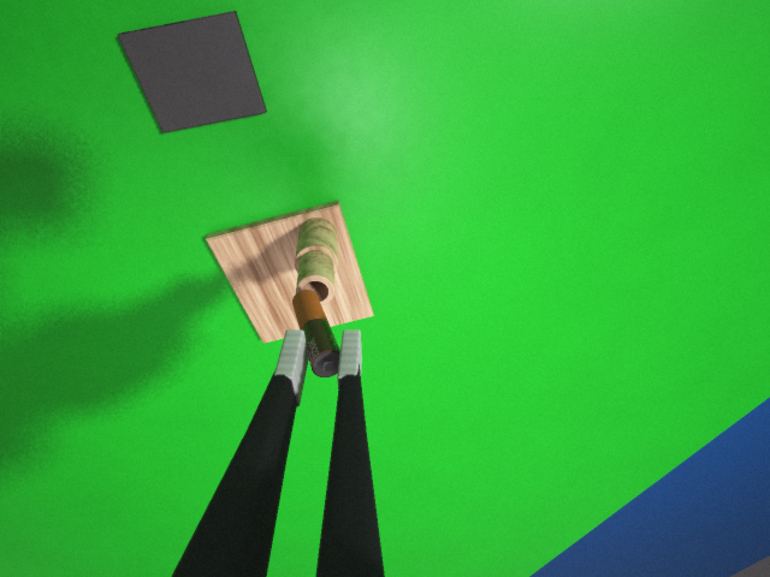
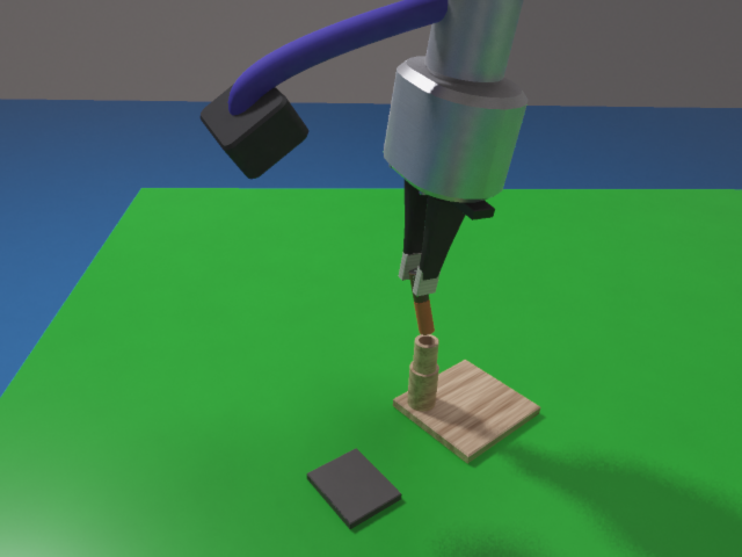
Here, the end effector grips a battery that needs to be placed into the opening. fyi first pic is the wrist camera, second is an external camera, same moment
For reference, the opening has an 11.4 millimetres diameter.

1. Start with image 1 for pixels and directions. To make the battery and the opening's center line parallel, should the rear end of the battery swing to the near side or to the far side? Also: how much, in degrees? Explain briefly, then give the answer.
Tip at (305, 300)
30 mm back along its center line: (319, 340)
If it were straight, that would be at (301, 352)
The difference has a component of 10.2 px to the near side
At about 2.16 px/mm, that's 10.2 / 2.16 = 4.7 mm
Its rear end leans asin(4.7 / 30) = 9° that way, so its tip points to the far side
Answer: far side, 9°
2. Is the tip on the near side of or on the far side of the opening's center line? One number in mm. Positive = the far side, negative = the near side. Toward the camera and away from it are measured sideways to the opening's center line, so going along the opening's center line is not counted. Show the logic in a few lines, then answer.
Image 1: tip at (305, 300), opening at (315, 291)
Image 2: tip at (427, 331), opening at (426, 340)
Let g be the gap along the axis, d the offset away from image 1's camera, and s the offset to the right in image 1
s ≈ -3.9 mm
In image 1 it looks 3.8 mm out along the axis: 0.57 g + 0.82 d + 0.02 s = 3.8
In image 2 it looks 5.8 mm out along the axis: 0.82 g + 0.25 d + 0.51 s = 5.8
Solving: g = 10.2 mm, d = -2.4 mm
Answer: -2.4
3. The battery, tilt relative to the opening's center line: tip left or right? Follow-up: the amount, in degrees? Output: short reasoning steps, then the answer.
Tip at (305, 300)
30 mm back along its center line: (319, 340)
If it were straight, that would be at (301, 352)
The difference has a component of 17.6 px right
At about 2.96 px/mm, that's 17.6 / 2.96 = 5.9 mm
Its rear end leans asin(5.9 / 30) = 11° that way, so its tip points left
Answer: left, 11°
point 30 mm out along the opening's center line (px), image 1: (313, 338)
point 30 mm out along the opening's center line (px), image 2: (430, 302)
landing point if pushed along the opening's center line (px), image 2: (425, 344)
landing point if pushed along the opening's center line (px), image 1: (306, 286)
